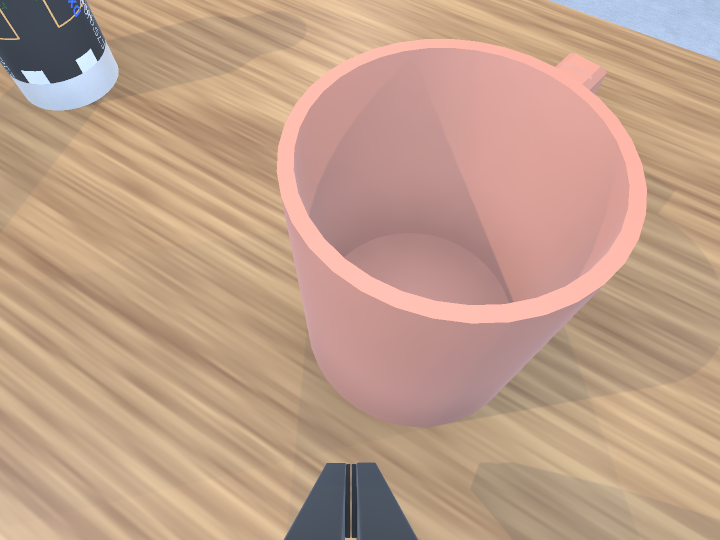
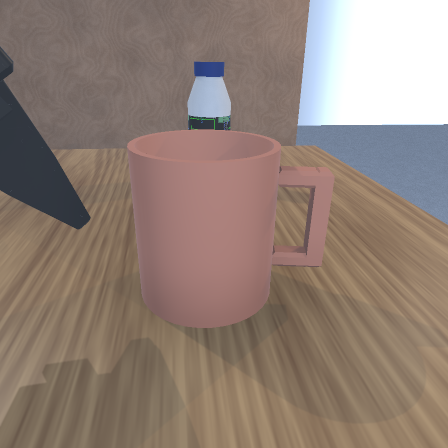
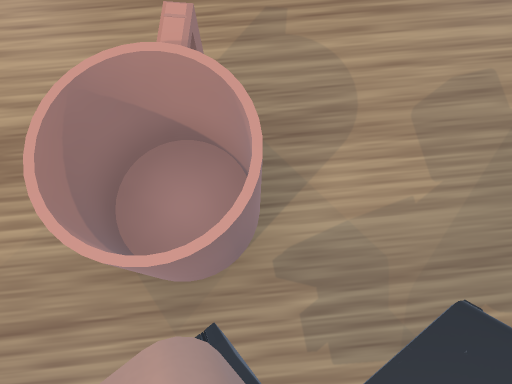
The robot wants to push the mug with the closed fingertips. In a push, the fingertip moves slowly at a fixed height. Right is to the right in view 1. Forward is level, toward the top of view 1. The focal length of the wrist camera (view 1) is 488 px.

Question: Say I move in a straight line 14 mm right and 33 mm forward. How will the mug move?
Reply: It slides along with almost no turn.
